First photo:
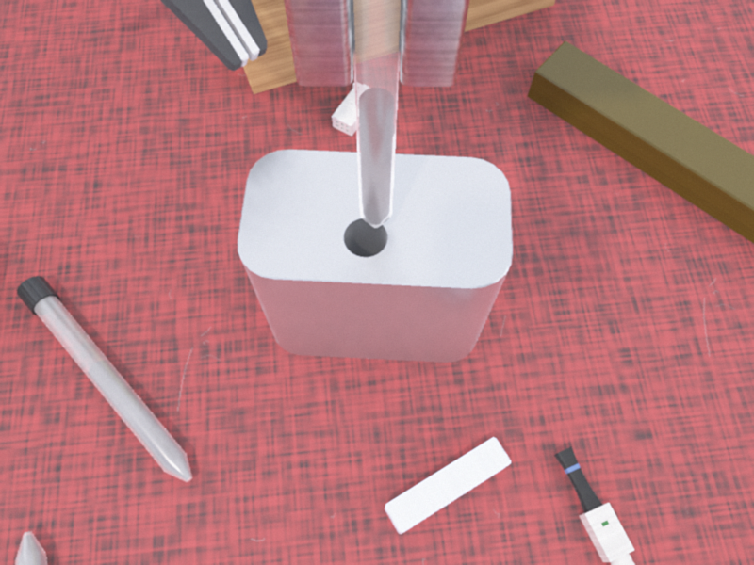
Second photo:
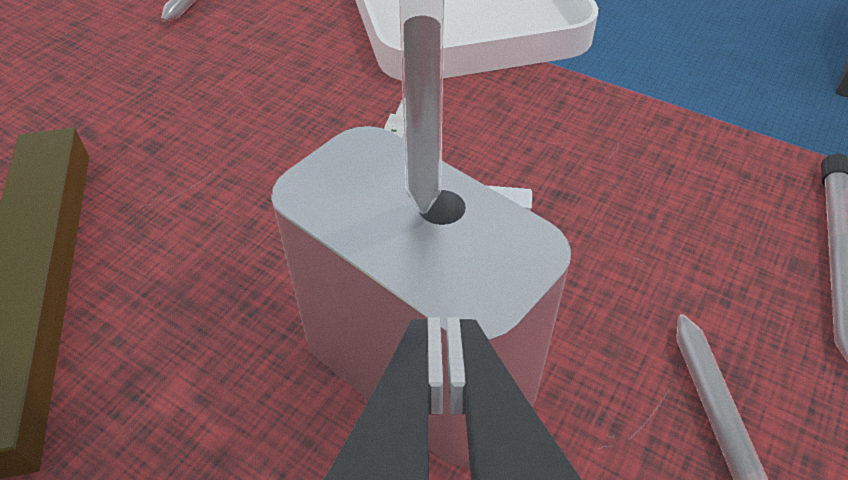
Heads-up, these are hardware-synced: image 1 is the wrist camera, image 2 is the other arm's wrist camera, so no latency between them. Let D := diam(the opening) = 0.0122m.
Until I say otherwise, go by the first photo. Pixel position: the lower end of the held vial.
(375, 224)
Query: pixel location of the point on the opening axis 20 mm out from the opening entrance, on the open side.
(364, 200)
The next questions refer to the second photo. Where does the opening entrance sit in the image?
(441, 207)
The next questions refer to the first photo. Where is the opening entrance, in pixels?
(365, 237)
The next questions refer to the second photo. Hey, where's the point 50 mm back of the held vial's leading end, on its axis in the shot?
(422, 38)
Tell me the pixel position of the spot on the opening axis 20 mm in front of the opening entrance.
(443, 147)
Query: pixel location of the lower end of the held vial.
(423, 210)
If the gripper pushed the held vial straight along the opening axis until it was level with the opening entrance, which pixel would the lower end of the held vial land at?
(423, 211)
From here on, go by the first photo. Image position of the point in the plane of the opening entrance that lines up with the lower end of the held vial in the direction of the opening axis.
(375, 224)
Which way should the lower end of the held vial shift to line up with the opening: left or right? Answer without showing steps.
Left
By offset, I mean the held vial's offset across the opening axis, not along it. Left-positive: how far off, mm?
-2.9 mm
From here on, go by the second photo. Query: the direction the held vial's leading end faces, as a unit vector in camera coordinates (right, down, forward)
[0.01, 0.65, 0.76]
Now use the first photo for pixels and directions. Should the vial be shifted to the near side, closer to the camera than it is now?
Yes
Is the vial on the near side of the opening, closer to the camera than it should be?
No
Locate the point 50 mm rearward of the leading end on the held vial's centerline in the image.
(376, 110)
